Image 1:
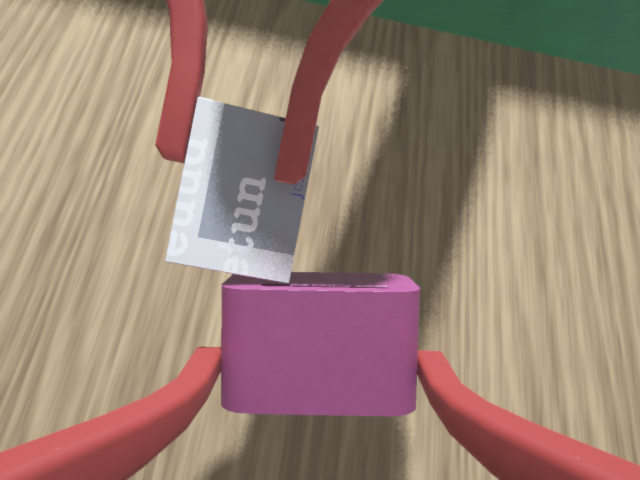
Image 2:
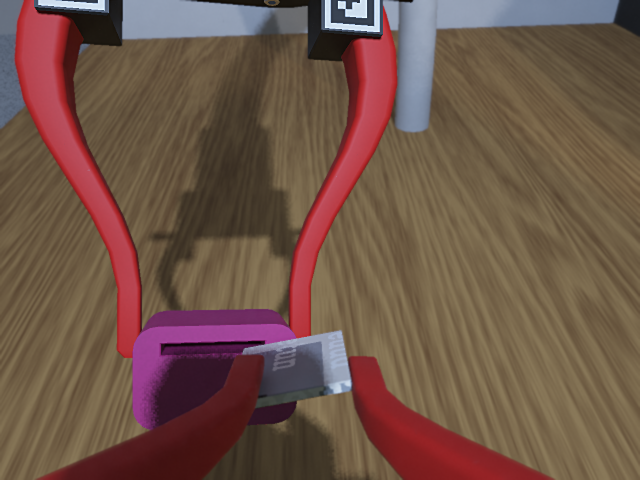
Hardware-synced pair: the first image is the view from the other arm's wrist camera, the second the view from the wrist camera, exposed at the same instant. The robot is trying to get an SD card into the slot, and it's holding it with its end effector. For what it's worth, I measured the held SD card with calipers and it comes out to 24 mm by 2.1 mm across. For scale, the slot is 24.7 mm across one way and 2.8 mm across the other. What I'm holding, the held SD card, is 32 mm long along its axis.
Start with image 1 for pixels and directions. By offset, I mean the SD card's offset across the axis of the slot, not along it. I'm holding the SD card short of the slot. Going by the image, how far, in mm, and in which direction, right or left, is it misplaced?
19.0 mm, left
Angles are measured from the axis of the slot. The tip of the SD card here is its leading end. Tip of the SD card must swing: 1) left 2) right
2
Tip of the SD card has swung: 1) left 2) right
1
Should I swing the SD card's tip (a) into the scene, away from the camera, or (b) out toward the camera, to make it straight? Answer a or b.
a
